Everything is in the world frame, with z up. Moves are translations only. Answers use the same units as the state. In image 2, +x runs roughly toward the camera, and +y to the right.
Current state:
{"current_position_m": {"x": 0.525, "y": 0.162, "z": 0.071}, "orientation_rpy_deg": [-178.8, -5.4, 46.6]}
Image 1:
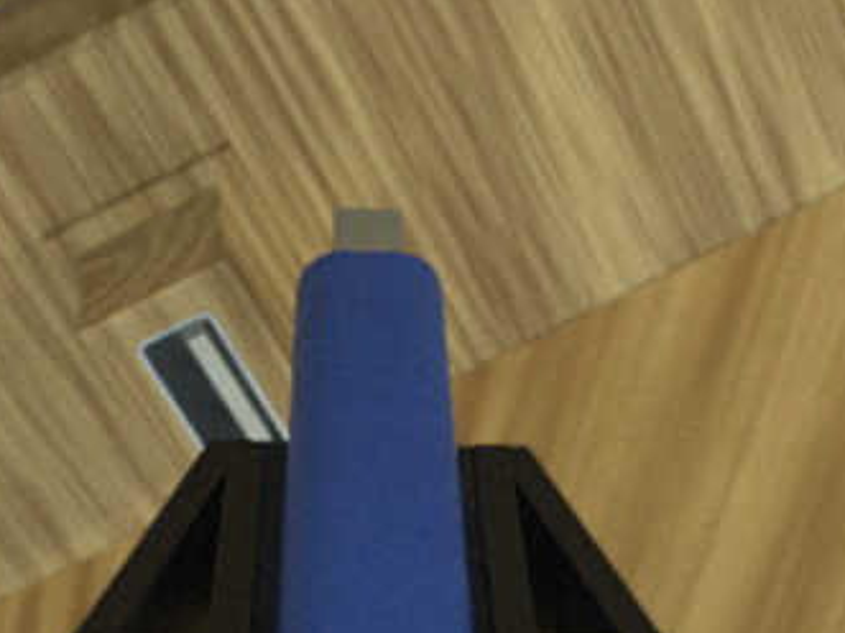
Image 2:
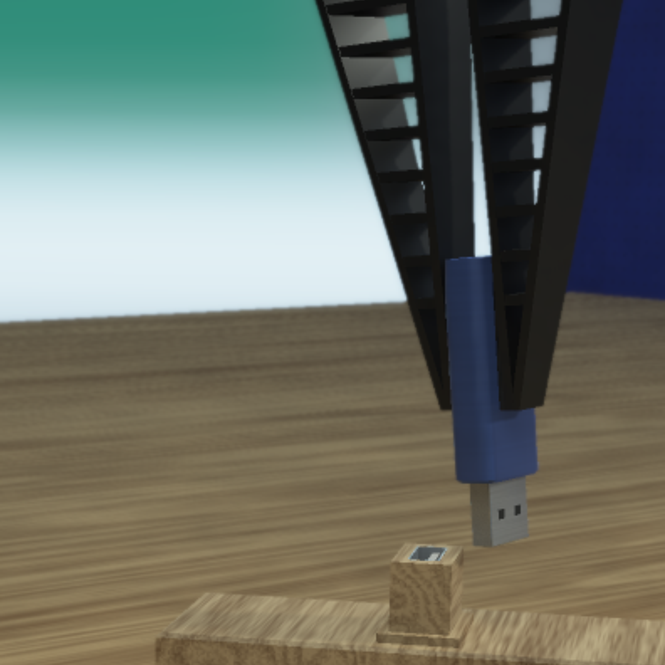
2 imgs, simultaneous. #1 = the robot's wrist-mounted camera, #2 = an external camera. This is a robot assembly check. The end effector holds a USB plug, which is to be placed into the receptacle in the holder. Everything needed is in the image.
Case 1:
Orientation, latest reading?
[-178.8, -5.4, 46.6]
